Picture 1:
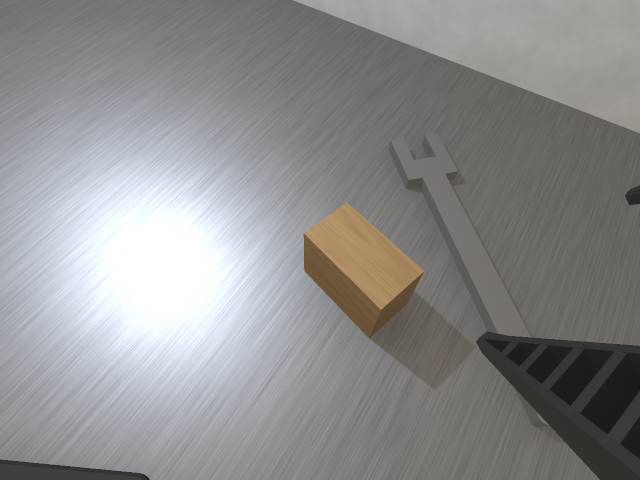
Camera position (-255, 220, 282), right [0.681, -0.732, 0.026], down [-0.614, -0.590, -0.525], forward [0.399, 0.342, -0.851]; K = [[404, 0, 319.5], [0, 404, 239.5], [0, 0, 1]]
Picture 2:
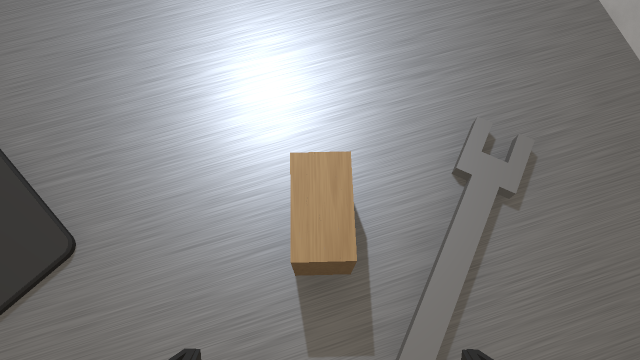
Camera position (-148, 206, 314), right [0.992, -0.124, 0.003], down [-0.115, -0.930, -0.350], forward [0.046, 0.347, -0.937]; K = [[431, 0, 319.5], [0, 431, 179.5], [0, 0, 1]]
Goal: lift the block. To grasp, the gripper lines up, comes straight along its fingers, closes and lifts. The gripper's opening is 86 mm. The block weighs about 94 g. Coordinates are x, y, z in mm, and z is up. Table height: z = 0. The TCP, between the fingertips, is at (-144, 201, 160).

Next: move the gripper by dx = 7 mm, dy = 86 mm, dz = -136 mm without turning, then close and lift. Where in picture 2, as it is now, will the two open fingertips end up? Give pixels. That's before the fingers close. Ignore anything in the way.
(257, 214) and (381, 215)

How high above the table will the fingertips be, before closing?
24 mm

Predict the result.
It's held firmly, and lifts cleanly.
